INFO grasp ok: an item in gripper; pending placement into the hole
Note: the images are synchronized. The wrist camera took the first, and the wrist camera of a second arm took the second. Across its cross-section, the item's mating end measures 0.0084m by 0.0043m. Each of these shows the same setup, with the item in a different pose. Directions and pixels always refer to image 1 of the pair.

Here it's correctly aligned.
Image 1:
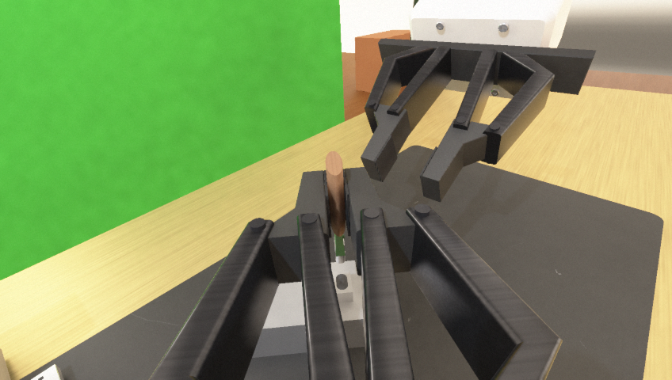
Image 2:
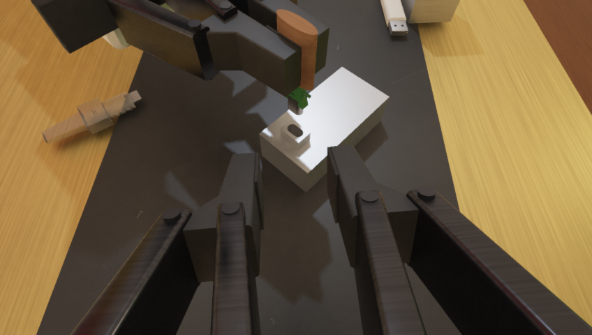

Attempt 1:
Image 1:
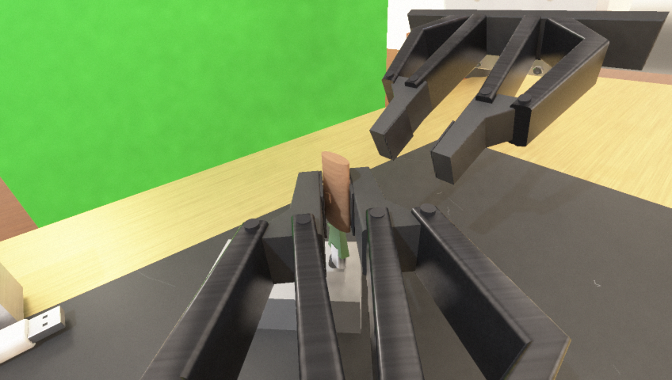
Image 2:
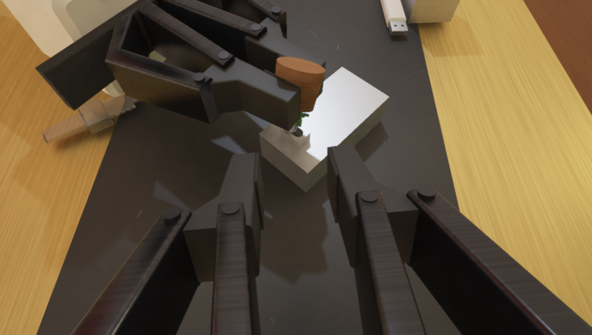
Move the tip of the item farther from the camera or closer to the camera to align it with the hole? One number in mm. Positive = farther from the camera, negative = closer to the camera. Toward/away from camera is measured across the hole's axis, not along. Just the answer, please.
+3
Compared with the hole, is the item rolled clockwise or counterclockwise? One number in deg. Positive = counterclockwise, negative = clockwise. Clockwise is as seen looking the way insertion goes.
+33
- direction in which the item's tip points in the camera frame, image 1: [0.04, 0.92, 0.39]

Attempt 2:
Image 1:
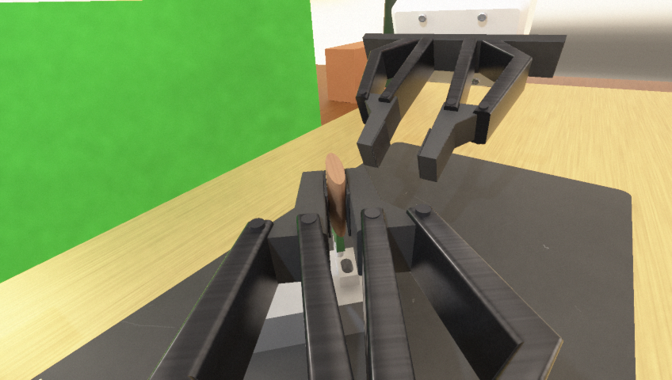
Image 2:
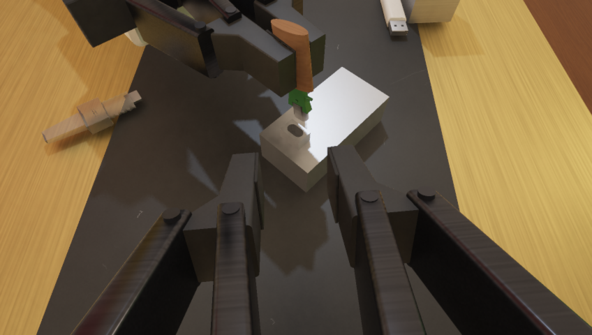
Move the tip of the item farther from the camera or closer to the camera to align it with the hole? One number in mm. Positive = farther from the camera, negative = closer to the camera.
-1
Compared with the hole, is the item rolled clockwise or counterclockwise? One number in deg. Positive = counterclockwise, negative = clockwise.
+1
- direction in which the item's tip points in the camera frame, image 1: [0.03, 0.76, 0.65]
